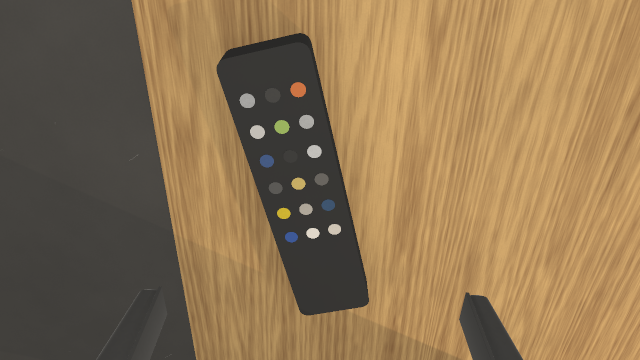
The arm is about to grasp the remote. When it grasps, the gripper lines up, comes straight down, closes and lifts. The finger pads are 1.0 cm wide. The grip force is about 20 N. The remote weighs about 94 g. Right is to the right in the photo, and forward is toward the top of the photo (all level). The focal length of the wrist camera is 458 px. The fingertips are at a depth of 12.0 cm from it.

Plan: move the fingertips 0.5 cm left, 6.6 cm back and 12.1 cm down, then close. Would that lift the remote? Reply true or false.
true

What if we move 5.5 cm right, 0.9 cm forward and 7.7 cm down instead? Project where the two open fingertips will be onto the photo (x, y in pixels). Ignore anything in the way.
(356, 140) and (552, 144)

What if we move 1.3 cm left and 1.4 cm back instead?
(127, 337) and (408, 342)
